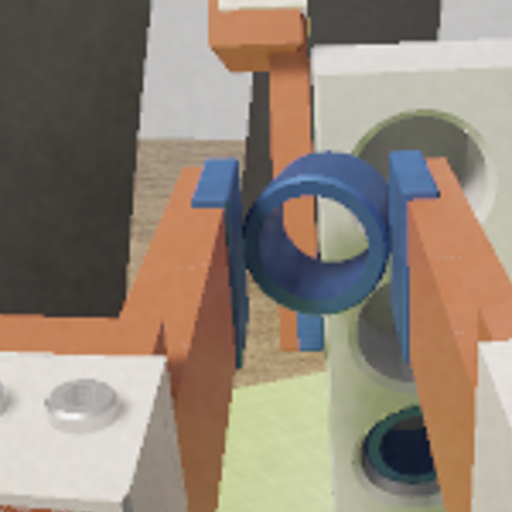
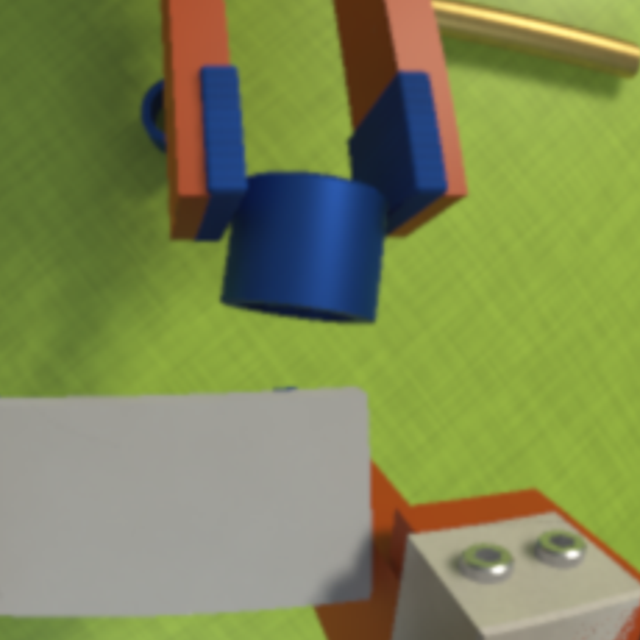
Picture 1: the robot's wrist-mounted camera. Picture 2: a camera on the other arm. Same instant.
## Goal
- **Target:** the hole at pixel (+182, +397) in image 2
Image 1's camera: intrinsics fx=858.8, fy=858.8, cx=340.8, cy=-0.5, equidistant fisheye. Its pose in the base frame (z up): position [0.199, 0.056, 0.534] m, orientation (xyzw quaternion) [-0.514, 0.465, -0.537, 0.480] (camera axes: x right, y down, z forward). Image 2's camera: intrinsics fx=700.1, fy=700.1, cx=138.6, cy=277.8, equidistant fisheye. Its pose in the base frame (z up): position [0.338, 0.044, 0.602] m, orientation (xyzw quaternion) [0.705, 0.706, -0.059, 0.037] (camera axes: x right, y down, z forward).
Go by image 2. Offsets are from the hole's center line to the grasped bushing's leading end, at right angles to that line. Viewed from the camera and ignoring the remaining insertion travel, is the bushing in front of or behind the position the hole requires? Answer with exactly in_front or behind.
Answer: behind

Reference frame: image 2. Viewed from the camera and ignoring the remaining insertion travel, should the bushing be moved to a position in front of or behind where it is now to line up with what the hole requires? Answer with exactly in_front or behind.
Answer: in_front

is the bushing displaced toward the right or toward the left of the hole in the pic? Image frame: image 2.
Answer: toward the right

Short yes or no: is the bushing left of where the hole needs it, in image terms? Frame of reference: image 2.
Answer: No

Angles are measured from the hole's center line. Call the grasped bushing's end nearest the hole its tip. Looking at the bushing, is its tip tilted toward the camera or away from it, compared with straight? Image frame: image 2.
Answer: away

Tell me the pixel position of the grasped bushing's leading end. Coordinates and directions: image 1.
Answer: (330, 215)

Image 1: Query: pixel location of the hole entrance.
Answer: (421, 185)

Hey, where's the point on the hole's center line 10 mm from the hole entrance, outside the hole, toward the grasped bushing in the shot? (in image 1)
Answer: (428, 204)

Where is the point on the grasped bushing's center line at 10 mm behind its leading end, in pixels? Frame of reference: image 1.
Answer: (321, 233)

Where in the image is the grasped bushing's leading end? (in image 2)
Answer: (297, 312)

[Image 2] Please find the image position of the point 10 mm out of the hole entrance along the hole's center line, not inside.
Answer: (179, 324)

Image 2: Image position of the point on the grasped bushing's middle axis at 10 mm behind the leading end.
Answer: (306, 243)

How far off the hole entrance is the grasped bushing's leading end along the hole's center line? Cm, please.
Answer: 1.12 cm

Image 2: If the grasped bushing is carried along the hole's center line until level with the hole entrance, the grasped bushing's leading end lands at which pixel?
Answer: (301, 392)

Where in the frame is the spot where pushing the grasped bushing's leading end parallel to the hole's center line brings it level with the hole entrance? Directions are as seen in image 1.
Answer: (328, 193)

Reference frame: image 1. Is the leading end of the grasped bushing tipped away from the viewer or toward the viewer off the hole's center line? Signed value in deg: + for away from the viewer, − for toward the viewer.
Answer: 6.7

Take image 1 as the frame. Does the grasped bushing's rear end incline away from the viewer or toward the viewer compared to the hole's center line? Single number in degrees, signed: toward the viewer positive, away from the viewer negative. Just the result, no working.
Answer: 6.7
